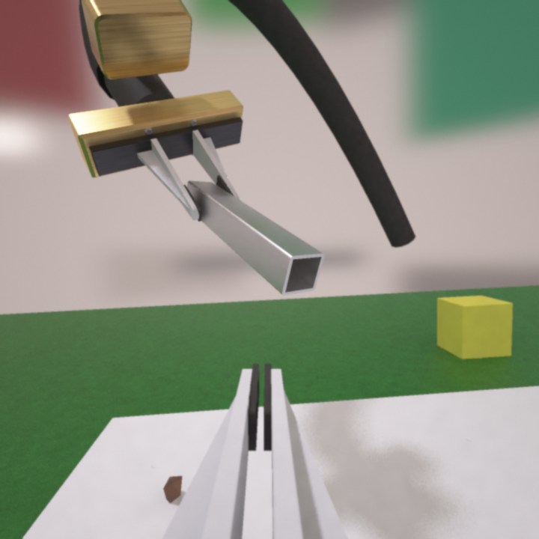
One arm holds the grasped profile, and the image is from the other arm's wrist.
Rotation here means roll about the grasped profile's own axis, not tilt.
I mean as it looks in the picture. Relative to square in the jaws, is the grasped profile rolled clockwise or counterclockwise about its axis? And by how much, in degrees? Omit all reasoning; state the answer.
Clockwise, 17.8°
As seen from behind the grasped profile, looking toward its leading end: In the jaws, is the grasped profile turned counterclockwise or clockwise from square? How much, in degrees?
Counterclockwise, 17.8°
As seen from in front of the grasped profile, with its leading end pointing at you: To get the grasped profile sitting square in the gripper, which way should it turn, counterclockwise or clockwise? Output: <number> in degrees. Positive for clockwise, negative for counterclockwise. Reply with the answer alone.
-17.8
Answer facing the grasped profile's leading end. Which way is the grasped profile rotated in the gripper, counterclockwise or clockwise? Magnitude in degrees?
Clockwise, 17.8°
